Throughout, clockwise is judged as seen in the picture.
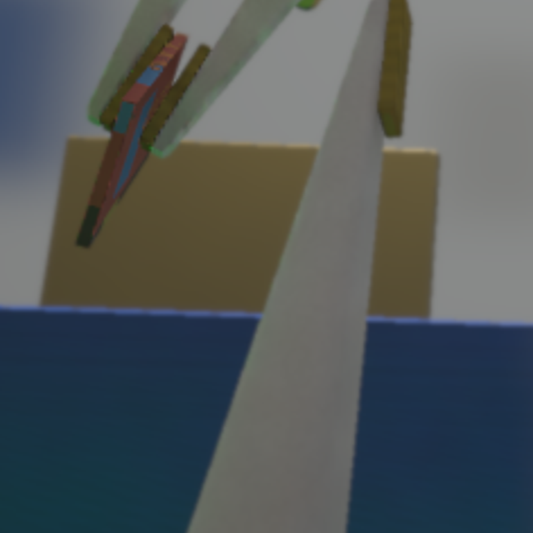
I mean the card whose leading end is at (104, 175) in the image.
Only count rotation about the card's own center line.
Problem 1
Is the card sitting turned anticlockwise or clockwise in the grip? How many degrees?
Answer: anticlockwise, 8 deg
